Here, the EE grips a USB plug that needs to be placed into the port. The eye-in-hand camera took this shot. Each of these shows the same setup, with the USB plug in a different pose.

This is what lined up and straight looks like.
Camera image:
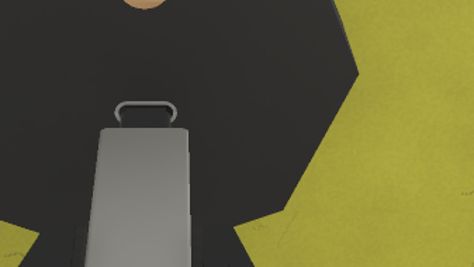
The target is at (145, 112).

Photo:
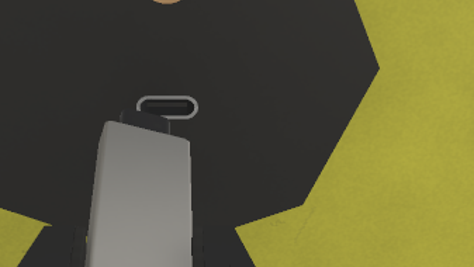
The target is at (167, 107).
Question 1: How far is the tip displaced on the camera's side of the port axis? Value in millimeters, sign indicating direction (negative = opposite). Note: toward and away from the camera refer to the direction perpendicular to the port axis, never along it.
-0.8

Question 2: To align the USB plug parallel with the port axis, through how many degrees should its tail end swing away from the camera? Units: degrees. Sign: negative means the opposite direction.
0

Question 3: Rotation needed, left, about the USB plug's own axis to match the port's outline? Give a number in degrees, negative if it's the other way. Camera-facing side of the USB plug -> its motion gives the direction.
16

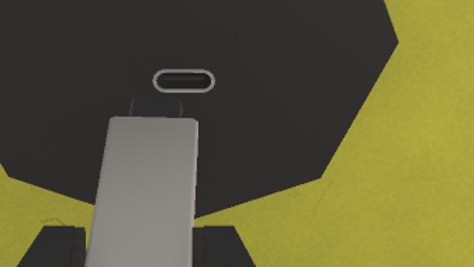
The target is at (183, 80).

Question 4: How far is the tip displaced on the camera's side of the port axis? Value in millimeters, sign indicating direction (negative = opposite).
-2.1

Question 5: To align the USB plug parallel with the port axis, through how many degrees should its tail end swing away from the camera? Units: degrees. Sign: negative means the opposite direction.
-3

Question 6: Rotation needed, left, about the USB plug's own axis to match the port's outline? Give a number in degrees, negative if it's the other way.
1

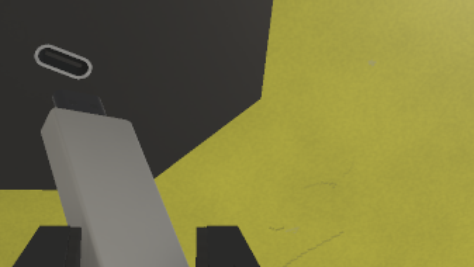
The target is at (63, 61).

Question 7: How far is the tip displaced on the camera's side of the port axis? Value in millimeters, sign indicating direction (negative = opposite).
0.6

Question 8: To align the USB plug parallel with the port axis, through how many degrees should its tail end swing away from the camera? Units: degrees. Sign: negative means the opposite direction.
-5

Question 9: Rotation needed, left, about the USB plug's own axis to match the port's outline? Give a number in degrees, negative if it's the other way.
-2

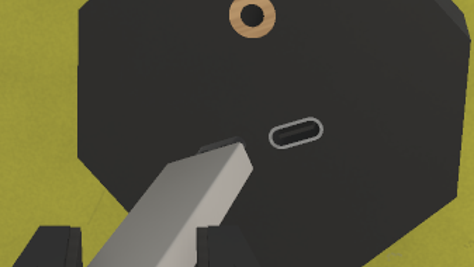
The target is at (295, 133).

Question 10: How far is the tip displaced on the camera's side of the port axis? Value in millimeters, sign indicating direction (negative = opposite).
1.7

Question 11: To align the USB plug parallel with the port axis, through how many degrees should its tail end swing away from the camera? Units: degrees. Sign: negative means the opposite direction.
-6

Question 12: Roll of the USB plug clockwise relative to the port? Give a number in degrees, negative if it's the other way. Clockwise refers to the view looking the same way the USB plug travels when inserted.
-3

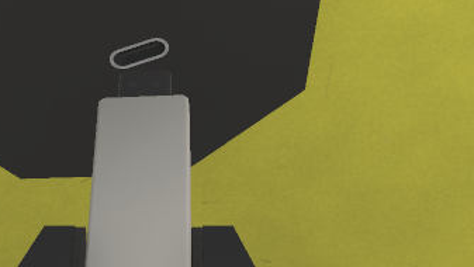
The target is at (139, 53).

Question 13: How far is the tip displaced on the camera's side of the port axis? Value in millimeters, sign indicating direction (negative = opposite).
2.0

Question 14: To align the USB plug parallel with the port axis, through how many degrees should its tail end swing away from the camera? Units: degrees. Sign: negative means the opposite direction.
-1

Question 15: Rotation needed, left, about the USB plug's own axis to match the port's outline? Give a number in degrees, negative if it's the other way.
16

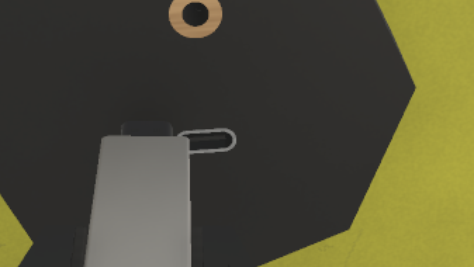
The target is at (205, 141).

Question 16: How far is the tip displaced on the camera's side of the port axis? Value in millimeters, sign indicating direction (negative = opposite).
2.8

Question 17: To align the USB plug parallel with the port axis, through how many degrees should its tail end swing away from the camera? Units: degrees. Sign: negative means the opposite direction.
2

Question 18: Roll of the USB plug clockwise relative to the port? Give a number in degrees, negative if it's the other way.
5

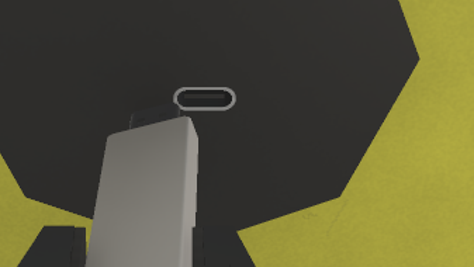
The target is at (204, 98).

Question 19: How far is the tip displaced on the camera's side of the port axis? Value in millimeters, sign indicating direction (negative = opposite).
-1.6

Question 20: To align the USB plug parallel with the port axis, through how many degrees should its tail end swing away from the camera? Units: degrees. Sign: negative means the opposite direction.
-1

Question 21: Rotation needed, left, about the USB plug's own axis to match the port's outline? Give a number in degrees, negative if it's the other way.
-18
